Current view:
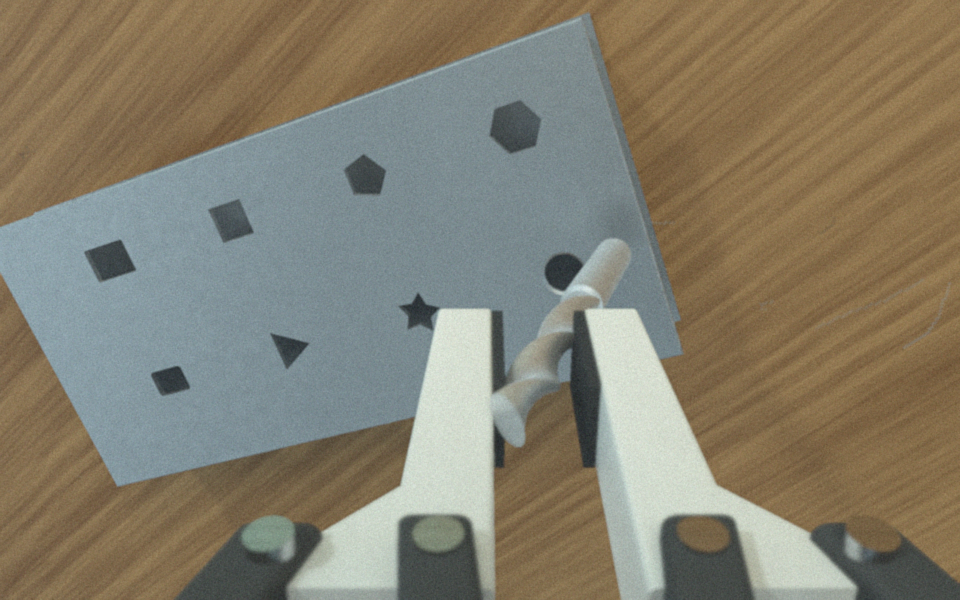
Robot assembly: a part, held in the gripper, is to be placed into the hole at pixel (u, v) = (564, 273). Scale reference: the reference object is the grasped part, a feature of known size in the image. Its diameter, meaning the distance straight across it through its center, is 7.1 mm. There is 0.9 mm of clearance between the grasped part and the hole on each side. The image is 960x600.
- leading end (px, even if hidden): [614, 254]
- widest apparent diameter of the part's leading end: 28 px
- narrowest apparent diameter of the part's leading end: 27 px
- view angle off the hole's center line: 20°
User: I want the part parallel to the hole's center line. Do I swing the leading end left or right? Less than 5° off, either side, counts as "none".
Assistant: left
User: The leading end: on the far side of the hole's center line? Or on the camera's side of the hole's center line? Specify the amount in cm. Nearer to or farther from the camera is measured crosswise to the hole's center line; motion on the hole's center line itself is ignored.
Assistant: camera's side, 1.0 cm
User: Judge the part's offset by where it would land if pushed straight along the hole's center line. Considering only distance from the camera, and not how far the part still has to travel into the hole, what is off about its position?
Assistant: It is too close to the camera
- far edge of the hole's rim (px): [560, 292]
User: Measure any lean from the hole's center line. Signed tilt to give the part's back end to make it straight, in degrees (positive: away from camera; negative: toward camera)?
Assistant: +3°
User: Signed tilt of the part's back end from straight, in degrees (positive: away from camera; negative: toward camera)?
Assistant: -3°
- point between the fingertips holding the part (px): [536, 348]
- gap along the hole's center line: 0.9 cm
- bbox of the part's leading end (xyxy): [600, 241, 628, 267]
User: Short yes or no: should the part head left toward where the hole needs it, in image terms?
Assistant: Yes
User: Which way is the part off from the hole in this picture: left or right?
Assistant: right
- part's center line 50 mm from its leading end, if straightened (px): [600, 359]
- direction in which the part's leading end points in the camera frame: [0.29, -0.28, 0.92]
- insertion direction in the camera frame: [0.18, -0.35, 0.92]
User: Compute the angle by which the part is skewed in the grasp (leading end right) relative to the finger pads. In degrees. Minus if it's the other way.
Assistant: 17
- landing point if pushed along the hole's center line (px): [615, 241]
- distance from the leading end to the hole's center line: 1.4 cm
